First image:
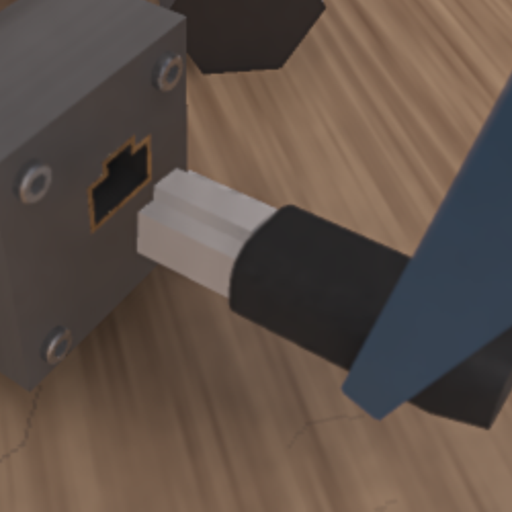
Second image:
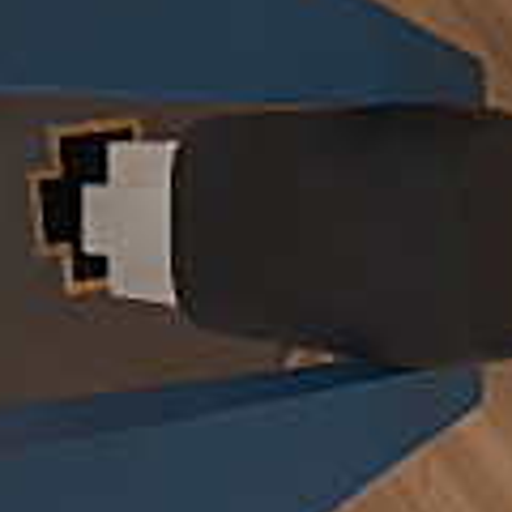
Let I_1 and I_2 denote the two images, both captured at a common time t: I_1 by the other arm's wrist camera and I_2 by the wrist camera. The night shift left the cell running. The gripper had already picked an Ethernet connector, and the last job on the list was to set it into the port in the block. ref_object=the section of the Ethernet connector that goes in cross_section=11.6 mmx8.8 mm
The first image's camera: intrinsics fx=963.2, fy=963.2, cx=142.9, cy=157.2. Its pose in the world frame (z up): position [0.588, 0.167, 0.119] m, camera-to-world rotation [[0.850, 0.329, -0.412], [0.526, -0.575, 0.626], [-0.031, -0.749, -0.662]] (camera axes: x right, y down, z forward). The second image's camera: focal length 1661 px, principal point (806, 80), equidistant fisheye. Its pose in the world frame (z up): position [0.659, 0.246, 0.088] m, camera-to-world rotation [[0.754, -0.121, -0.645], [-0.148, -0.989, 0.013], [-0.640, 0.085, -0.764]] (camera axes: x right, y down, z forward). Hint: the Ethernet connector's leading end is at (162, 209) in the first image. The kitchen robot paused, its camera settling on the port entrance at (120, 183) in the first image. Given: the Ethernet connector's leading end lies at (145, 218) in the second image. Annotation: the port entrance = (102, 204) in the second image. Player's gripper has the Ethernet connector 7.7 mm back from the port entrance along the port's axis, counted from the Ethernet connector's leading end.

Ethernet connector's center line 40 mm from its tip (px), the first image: (448, 346)
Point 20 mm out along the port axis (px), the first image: (243, 246)
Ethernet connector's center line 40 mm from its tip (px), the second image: (445, 235)
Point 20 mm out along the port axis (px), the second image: (221, 216)
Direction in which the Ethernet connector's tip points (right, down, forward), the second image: [-0.75, 0.04, 0.66]
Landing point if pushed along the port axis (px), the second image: (103, 213)
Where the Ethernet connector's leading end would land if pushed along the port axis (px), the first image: (117, 186)
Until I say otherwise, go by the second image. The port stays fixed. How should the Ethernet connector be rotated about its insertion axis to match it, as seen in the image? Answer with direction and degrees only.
counterclockwise 7 degrees
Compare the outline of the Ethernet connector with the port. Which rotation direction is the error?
Clockwise
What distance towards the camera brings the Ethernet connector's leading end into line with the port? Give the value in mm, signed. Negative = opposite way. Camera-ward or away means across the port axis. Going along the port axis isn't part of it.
0.1
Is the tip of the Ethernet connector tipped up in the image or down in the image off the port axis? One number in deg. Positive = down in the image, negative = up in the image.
1
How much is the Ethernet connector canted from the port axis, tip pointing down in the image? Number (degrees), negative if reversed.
1
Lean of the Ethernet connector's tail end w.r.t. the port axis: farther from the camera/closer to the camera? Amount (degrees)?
Closer, 1°
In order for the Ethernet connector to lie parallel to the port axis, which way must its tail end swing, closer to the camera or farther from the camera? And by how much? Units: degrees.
Farther, 1°
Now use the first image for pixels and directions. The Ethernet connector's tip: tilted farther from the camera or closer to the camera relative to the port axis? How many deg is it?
0°
